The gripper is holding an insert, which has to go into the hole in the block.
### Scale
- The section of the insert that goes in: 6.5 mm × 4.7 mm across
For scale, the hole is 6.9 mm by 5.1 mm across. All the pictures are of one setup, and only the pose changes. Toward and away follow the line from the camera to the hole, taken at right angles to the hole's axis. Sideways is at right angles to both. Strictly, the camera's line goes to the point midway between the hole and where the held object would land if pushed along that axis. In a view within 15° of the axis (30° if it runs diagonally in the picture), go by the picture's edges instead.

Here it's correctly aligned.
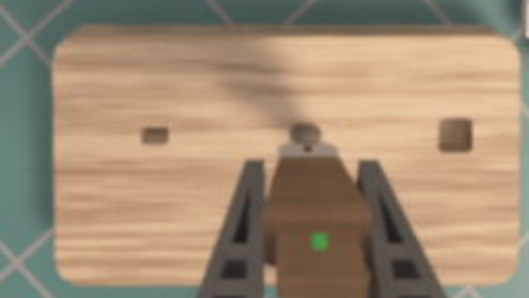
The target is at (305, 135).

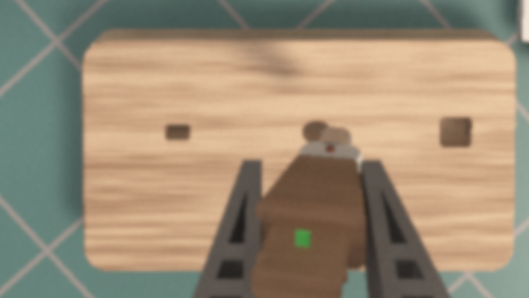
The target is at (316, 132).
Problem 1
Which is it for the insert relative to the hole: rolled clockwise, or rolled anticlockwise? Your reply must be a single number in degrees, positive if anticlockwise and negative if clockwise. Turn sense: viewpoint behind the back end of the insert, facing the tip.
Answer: 0

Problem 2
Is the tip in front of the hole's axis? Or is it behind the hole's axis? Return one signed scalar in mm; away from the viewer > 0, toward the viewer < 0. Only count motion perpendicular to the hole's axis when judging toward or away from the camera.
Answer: -3.2

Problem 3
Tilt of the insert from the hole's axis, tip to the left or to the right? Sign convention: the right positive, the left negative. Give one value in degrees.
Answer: 11
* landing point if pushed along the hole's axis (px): (331, 115)

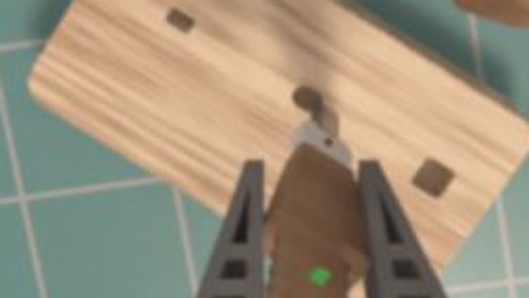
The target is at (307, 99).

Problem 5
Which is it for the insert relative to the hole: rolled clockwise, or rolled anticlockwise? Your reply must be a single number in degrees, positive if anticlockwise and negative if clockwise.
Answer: 0

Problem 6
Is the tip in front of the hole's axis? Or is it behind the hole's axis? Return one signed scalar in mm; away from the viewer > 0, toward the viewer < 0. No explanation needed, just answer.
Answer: 3.1

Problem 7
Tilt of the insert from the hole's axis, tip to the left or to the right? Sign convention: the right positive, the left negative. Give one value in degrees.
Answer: 5
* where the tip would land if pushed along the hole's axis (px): (324, 113)

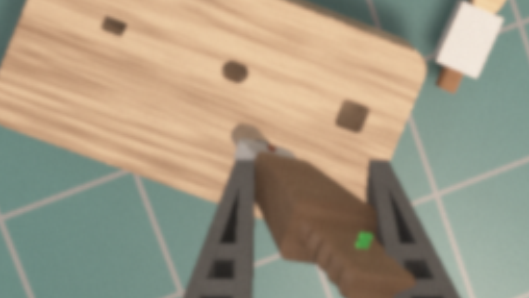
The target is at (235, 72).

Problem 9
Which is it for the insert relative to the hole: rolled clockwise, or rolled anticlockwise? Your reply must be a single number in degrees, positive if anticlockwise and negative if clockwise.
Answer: 0

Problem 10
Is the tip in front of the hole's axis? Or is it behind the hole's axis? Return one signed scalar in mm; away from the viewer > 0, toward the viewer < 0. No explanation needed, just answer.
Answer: 4.0

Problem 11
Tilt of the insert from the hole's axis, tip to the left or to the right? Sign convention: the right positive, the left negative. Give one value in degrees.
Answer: -20
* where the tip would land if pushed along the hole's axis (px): (240, 87)

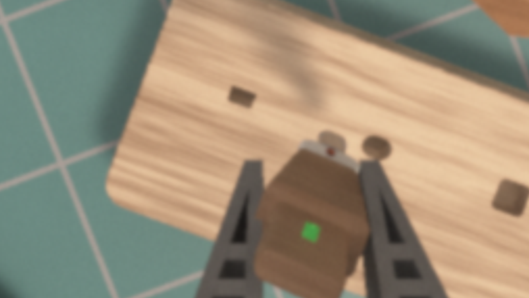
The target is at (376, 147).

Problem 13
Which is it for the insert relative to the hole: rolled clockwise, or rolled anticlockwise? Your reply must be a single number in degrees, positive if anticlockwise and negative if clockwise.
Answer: 2

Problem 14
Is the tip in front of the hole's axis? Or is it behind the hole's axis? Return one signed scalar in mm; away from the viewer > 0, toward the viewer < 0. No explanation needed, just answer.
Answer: -6.6

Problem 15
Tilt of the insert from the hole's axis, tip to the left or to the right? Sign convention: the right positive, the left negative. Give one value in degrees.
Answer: 9
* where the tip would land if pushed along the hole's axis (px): (329, 130)

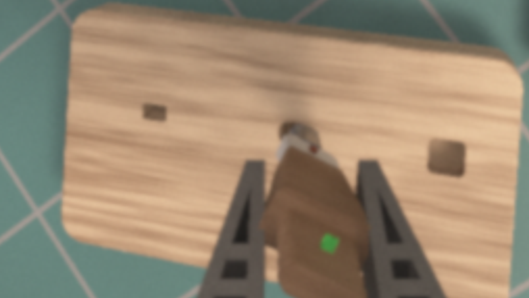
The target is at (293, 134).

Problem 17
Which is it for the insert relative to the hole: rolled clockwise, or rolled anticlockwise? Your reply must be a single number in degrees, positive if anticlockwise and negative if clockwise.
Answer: -23

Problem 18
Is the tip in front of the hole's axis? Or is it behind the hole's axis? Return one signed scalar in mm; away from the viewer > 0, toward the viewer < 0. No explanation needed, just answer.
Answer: -1.4

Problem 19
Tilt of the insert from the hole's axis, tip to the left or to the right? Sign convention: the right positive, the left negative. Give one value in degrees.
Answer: -13
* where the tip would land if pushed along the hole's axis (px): (305, 134)
